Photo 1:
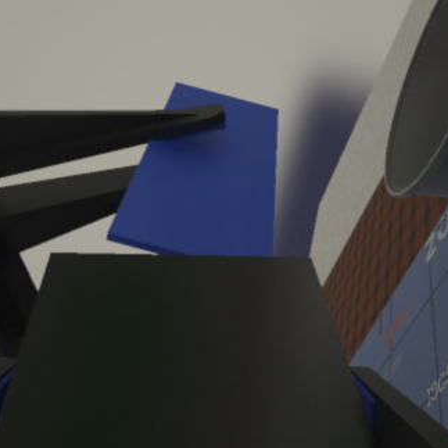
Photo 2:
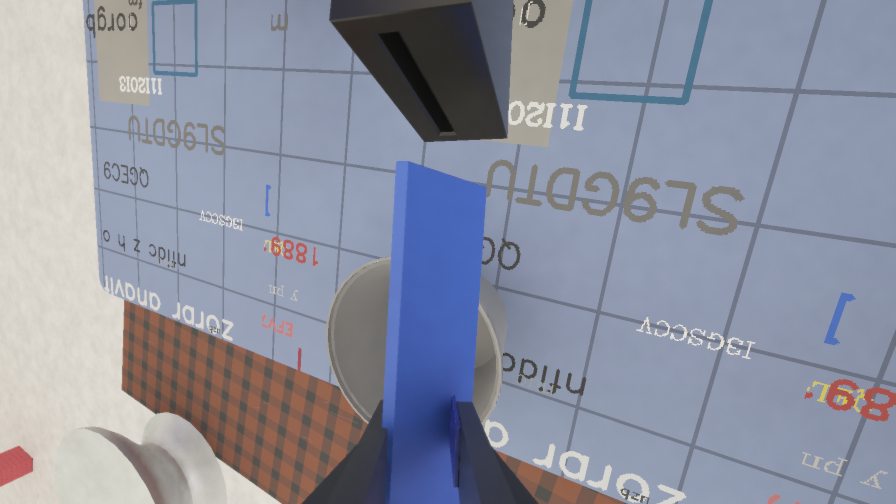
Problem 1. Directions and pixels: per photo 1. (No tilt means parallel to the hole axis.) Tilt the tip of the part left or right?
Right
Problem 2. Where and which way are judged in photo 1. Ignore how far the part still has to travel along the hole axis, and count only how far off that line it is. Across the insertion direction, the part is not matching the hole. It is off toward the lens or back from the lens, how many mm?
Back from the lens, 6 mm.
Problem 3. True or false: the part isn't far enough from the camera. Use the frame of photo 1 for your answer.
False
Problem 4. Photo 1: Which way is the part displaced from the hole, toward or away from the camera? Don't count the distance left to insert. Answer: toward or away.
away
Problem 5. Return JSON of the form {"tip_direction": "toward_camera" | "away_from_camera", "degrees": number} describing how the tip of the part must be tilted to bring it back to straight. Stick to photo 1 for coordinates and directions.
{"tip_direction": "toward_camera", "degrees": 2}
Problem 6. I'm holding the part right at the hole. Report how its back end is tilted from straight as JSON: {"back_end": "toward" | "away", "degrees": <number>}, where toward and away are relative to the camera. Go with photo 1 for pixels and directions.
{"back_end": "toward", "degrees": 2}
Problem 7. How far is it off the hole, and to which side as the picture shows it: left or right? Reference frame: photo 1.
2 mm to the right
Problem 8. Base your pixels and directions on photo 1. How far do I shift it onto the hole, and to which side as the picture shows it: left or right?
2 mm to the left
